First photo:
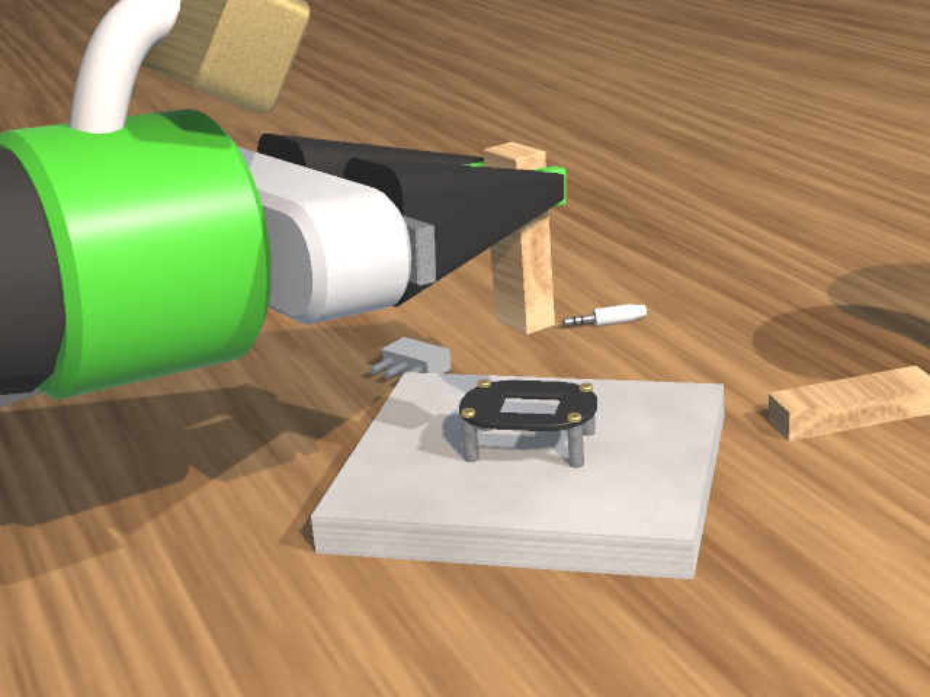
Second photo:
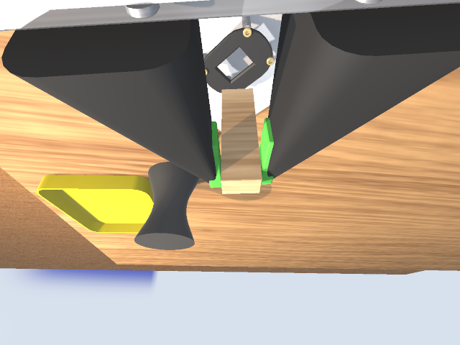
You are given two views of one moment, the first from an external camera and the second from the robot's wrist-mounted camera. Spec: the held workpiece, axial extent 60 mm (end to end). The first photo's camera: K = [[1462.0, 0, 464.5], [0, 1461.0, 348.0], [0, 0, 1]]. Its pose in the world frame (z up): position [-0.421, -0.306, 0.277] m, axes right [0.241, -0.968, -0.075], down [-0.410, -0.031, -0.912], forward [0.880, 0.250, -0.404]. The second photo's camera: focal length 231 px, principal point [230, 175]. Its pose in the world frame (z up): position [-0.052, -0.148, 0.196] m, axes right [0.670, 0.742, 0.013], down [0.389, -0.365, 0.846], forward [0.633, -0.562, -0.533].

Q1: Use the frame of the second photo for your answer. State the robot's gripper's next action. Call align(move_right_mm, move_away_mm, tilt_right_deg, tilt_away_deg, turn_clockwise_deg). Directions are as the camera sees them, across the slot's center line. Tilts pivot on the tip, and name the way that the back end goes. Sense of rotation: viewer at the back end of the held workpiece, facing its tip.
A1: align(-0.7, -0.8, 0, 0, -41)

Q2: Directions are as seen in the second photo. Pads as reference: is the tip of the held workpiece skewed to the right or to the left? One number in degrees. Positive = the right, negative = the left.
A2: 3
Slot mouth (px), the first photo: [529, 402]
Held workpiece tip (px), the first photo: [525, 323]
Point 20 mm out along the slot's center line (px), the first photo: [526, 349]
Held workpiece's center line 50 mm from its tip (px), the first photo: [515, 180]
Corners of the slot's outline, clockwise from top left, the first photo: [505, 392], [561, 394], [553, 412], [496, 410]
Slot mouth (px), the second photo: [234, 66]
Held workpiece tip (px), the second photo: [237, 97]
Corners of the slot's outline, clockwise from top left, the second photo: [216, 68], [239, 47], [253, 63], [230, 82]
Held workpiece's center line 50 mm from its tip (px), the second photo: [240, 168]
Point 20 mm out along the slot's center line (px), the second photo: [235, 86]
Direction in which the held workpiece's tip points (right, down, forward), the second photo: [-0.01, -0.85, 0.53]
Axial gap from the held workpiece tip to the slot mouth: 29 mm
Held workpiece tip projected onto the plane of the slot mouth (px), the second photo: [236, 67]
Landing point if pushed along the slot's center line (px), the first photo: [530, 401]

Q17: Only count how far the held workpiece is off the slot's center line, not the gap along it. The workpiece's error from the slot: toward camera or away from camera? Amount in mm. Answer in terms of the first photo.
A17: Away from camera, 1 mm.

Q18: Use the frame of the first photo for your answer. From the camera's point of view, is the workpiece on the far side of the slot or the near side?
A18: The far side
